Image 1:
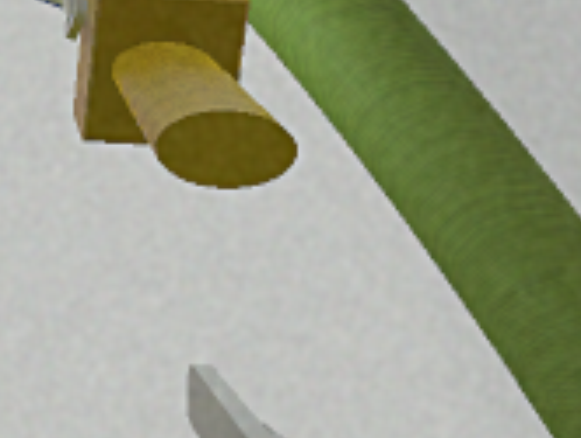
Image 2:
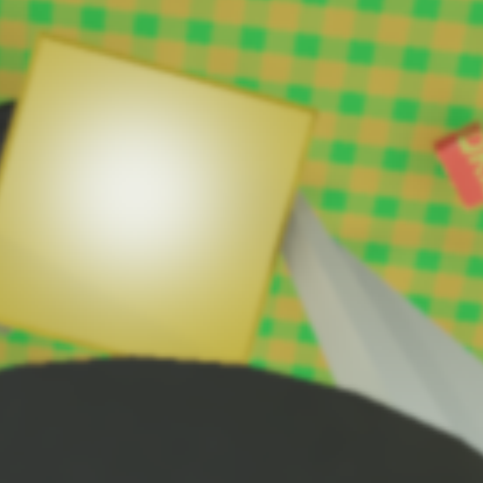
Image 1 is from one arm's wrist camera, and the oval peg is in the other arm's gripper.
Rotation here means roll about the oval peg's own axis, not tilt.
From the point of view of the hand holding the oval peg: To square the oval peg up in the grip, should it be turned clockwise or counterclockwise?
counterclockwise

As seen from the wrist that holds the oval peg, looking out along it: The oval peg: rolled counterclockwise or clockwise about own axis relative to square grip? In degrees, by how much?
clockwise, 15.8 degrees

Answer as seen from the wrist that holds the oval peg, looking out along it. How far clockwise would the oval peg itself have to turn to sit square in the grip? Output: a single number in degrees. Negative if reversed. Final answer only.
-15.8

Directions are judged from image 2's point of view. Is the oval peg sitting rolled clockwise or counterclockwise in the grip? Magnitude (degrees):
clockwise, 15.8 degrees
